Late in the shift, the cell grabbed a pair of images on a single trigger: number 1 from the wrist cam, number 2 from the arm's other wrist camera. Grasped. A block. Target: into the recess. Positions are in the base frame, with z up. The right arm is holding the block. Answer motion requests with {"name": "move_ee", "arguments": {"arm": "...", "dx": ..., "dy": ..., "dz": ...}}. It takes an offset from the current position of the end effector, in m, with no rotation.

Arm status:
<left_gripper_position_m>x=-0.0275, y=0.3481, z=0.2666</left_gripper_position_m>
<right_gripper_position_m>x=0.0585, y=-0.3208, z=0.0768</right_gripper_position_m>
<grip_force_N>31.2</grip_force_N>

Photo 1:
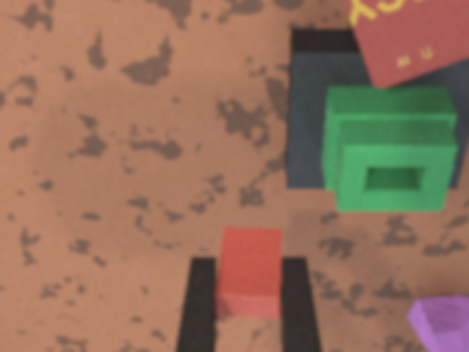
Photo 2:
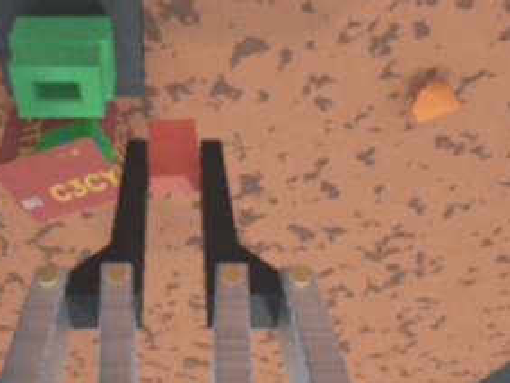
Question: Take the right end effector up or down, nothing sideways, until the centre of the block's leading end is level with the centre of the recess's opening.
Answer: {"name": "move_ee", "arguments": {"arm": "right", "dx": 0.0000, "dy": 0.0000, "dz": -0.0204}}

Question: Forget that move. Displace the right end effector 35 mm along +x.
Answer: {"name": "move_ee", "arguments": {"arm": "right", "dx": 0.0350, "dy": 0.0000, "dz": 0.0000}}
